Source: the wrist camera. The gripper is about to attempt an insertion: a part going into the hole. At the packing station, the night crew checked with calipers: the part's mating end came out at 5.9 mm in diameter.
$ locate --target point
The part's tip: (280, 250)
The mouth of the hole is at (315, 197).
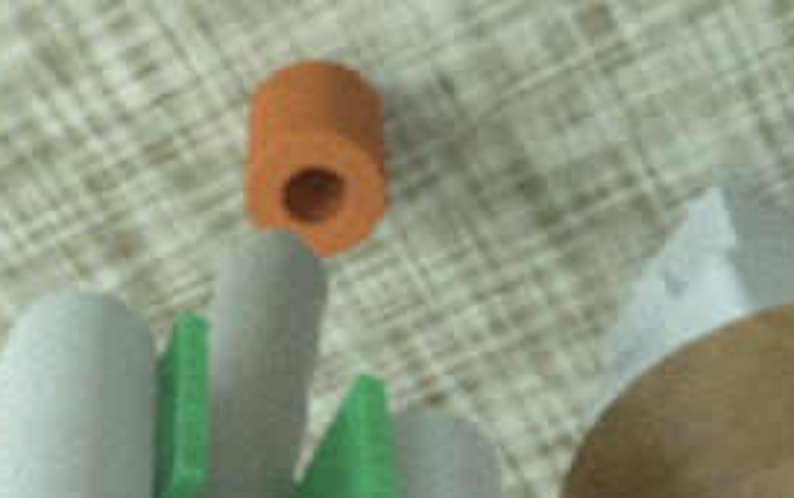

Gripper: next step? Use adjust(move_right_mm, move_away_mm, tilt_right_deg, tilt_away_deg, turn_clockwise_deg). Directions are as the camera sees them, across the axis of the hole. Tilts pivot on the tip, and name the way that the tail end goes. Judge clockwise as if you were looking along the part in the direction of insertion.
adjust(3.4, 0.5, 5, 5, 0)
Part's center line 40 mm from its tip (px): (232, 468)
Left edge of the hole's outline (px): (282, 197)
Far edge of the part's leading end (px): (280, 272)
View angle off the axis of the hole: 29 degrees
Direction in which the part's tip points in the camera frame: [0.15, -0.46, 0.88]
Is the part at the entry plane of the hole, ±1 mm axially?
No
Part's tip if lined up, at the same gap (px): (316, 254)
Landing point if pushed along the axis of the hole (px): (281, 193)
